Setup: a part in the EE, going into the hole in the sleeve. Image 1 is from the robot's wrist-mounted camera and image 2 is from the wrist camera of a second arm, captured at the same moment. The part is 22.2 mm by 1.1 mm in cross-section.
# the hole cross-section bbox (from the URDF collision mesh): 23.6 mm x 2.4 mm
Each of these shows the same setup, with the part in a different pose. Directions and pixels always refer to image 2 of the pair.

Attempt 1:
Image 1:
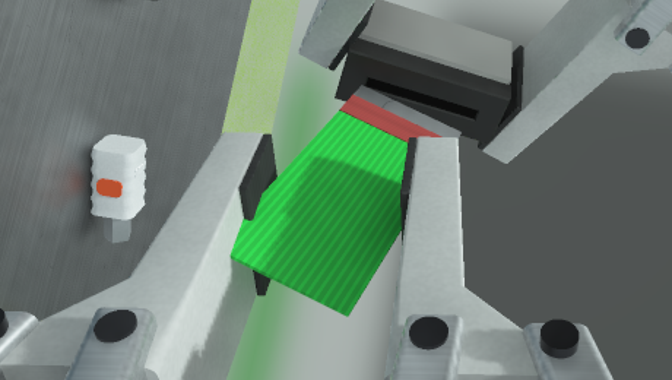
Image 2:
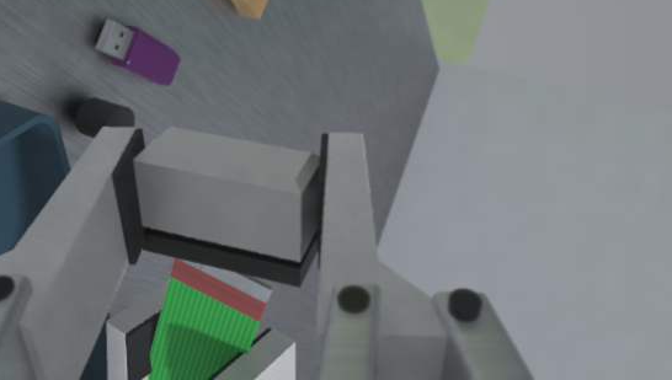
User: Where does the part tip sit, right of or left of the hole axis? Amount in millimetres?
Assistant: 1.7 mm left
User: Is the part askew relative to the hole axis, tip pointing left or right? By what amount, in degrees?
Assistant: 15 deg right
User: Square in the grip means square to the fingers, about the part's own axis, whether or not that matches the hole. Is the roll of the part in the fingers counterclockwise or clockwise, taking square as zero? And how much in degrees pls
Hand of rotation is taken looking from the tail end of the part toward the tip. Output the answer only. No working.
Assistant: 17 deg clockwise
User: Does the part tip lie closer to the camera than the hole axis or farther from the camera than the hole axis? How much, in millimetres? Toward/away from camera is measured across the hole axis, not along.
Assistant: 0.8 mm farther
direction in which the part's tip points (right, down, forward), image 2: [0.31, -0.83, -0.46]

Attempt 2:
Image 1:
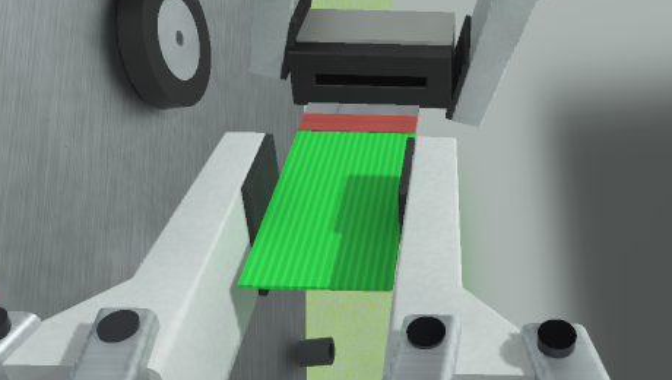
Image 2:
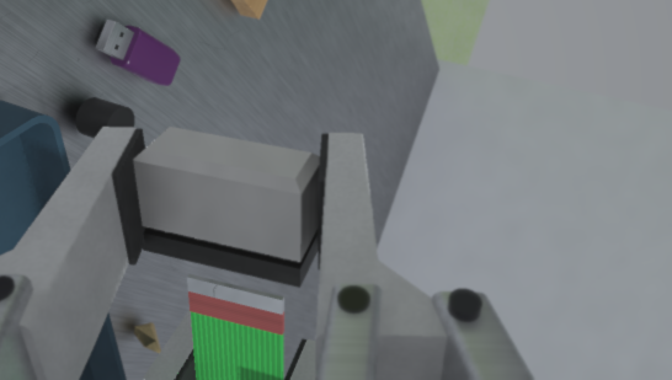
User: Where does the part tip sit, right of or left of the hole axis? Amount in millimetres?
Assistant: 0.0 mm
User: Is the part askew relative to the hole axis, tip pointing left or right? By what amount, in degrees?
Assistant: 0 deg
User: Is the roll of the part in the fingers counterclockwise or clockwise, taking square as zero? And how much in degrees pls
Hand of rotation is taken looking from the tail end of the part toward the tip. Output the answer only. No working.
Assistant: 0 deg
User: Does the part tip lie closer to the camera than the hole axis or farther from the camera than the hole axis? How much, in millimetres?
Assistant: 0.0 mm
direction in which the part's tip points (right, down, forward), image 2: [0.04, -0.90, -0.43]

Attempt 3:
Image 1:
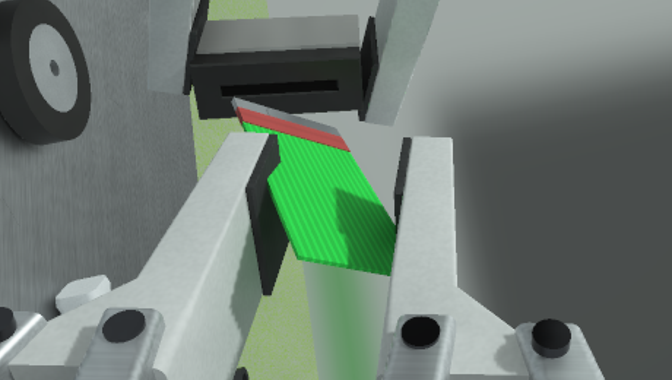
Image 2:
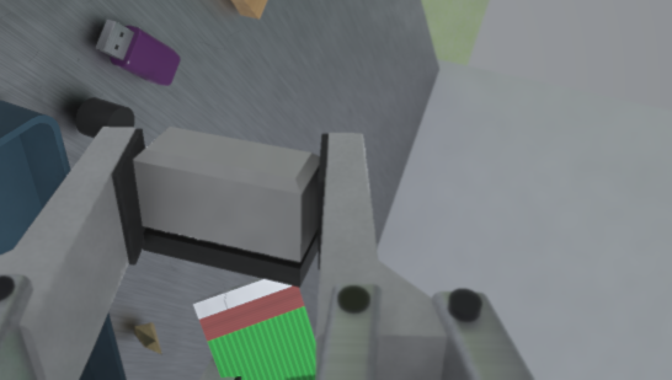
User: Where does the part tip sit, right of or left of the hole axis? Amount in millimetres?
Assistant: 1.9 mm right
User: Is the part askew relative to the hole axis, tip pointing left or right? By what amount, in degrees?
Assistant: 14 deg left
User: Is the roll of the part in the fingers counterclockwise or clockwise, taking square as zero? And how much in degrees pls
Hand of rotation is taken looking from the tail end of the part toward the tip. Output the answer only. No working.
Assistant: 30 deg clockwise
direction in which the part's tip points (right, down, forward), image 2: [-0.23, -0.92, -0.32]

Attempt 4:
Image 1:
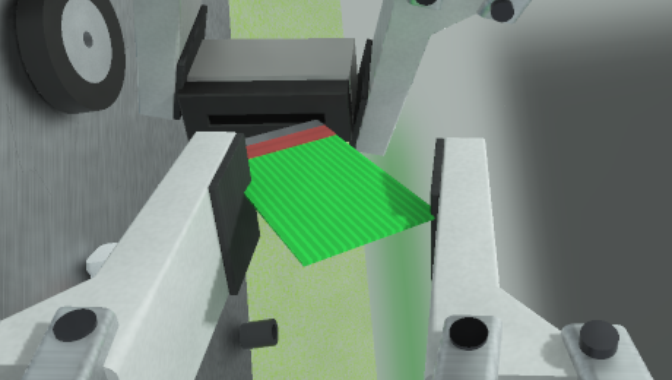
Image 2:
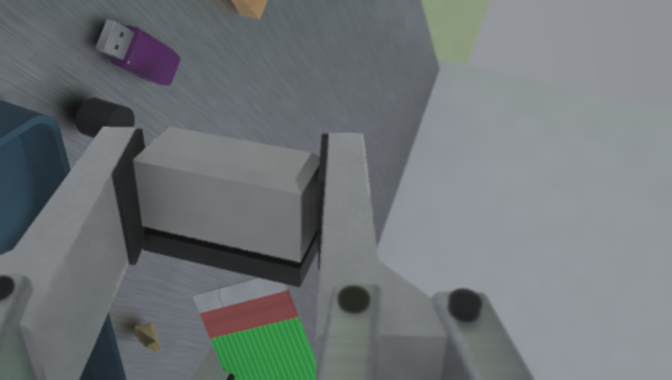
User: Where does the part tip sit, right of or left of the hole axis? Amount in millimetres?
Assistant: 0.2 mm right
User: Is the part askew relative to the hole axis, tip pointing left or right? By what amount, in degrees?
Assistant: 19 deg left
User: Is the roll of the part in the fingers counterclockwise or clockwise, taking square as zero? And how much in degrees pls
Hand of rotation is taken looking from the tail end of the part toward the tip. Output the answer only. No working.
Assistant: 6 deg counterclockwise
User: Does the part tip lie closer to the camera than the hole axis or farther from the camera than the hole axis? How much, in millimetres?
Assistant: 1.9 mm closer
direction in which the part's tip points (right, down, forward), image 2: [-0.37, -0.93, -0.02]

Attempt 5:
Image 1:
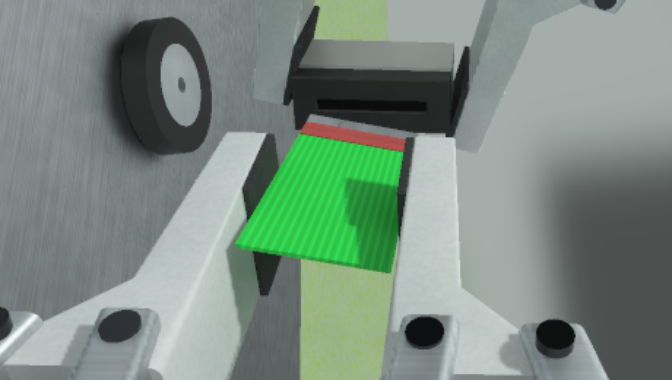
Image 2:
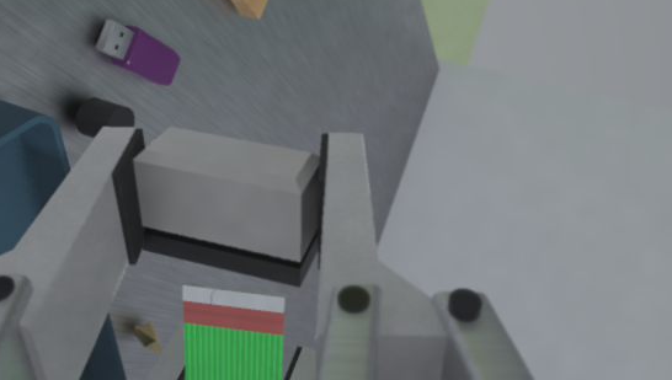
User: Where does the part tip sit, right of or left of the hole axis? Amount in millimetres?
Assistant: 0.2 mm left
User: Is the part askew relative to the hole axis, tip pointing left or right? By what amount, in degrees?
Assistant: 2 deg right
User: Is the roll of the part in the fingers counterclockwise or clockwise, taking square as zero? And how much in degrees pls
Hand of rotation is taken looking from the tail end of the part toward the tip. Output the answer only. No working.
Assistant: 10 deg clockwise
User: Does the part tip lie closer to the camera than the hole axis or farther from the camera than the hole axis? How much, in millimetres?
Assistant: 0.5 mm closer
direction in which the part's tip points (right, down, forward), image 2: [0.06, -0.94, -0.34]

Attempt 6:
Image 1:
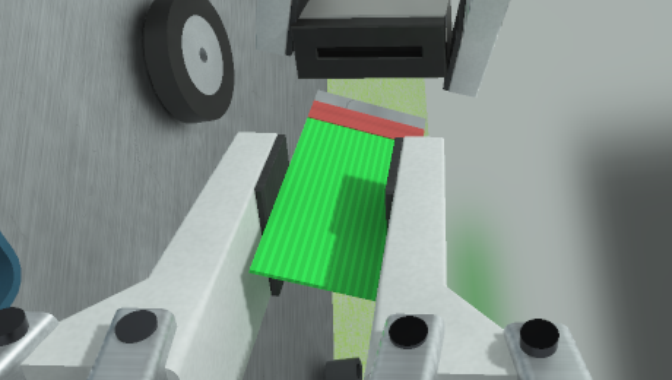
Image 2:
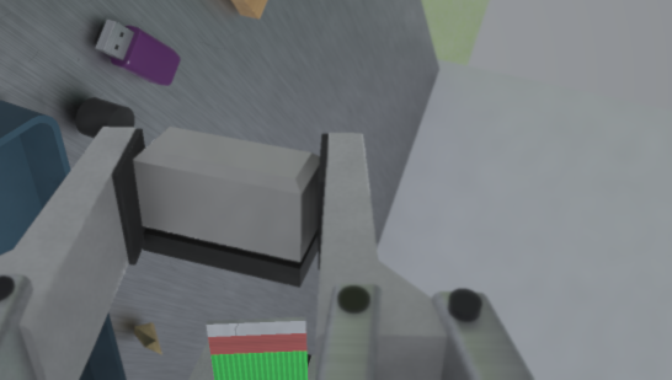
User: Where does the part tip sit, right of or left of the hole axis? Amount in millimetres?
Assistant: 4.4 mm right
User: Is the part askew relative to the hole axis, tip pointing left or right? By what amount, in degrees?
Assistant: 3 deg left
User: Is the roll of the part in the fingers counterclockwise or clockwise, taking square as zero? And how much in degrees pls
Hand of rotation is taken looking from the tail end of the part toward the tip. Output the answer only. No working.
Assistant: 16 deg clockwise
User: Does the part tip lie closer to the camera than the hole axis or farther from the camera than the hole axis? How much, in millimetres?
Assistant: 0.7 mm farther
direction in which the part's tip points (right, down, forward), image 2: [0.00, -0.88, -0.48]
